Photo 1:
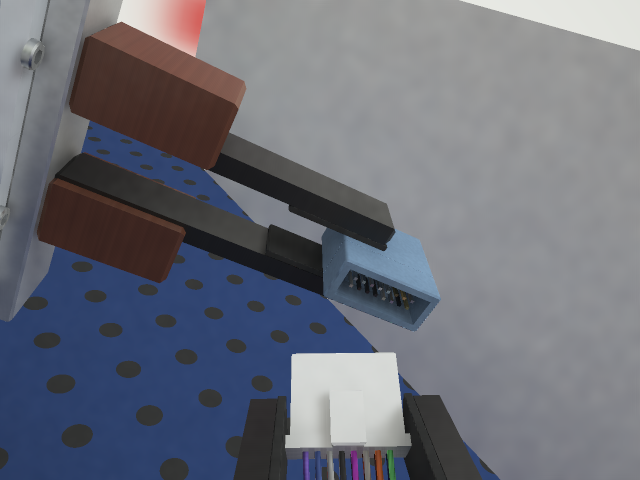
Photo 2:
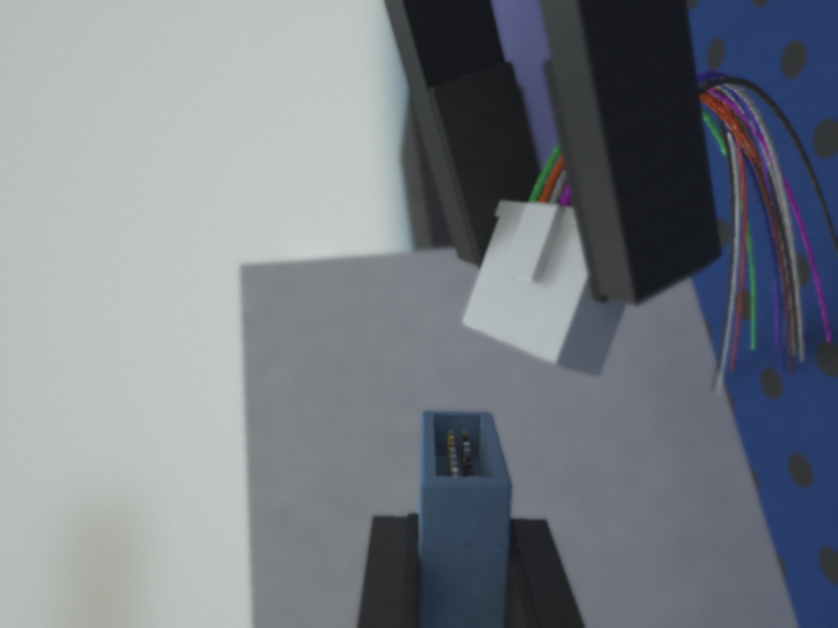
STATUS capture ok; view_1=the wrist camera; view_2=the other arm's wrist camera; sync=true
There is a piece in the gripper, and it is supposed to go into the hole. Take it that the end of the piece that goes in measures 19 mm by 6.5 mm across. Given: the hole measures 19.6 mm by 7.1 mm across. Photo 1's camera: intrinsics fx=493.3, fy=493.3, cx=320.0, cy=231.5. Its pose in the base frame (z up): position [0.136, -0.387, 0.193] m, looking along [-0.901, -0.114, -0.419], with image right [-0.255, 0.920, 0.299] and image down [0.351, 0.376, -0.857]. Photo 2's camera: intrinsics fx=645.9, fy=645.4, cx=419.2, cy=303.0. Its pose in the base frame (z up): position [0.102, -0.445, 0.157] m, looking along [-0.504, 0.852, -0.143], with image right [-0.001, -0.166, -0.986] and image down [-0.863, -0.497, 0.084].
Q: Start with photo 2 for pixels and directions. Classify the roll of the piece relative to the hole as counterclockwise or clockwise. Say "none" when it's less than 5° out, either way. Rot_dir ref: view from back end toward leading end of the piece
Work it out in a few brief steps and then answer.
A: Across its leading end, its midline runs from [502, 342] to [544, 355]
Matched to the hole, that would run from [498, 339] to [549, 357]
So it's rolled about 27° counterclockwise
Answer: counterclockwise

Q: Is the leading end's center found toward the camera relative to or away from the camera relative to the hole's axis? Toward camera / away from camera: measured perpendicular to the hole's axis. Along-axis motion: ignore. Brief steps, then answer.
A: Photo 2: leading end at [524, 348], hole at [460, 442]
Photo 1: leading end at [342, 359], hole at [382, 298]
Let g be the gap along the axis, d the offset away from photo 2's camera, and s the offset to the right in photo 2
s ≈ 7.3 mm
In photo 2 it looks 11.1 mm out along the axis: 0.91 g + 0.41 d - 0.02 s = 11.1
In photo 1 it looks -9.6 mm across the axis (right is positive): 0.69 d - 0.72 s = -9.6
Solving: g = 15.2 mm, d = -6.3 mm
Answer: toward

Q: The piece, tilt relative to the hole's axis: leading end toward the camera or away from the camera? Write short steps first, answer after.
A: If it were straight, the piece would be seen about 74° from end-on
It's seen about 87° from end-on
Its back end leans 87 - 74 = 13° away from the camera, so its leading end points toward the camera
Answer: toward

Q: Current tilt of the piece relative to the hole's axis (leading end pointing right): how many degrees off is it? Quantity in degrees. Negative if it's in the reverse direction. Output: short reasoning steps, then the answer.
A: Leading end at [524, 348]
10 mm back along its center line: [553, 268]
If it were straight, that would be at [528, 264]
The difference has a component of 25.8 px right
At about 8.78 px/mm, that's 25.8 / 8.78 = 2.9 mm
Its back end leans asin(2.9 / 10) = 17° that way, so its leading end points left
Answer: -17

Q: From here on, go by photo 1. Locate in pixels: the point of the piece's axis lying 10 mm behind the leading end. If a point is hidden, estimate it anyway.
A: [345, 413]

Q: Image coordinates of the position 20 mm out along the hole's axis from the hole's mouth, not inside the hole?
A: [397, 368]

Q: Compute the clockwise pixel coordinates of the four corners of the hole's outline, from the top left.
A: [350, 269], [430, 302], [413, 325], [334, 294]

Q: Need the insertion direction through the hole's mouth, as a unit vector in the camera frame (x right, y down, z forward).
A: [-0.02, -0.51, 0.86]

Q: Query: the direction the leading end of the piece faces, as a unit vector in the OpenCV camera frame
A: [-0.02, -0.78, 0.62]

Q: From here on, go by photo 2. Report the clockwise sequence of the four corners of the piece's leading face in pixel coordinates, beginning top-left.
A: [461, 323], [500, 336], [598, 378], [554, 364]

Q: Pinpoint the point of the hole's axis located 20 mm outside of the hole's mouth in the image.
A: [466, 295]

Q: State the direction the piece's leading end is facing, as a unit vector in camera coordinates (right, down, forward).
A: [-0.33, 0.94, 0.04]

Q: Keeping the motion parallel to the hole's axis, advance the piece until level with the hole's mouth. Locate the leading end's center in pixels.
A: [517, 467]

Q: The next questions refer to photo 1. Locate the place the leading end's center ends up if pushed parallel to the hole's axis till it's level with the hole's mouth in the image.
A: [339, 308]

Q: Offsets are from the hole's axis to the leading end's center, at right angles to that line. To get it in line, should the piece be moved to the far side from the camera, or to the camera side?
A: To the camera side, 1.2 mm.
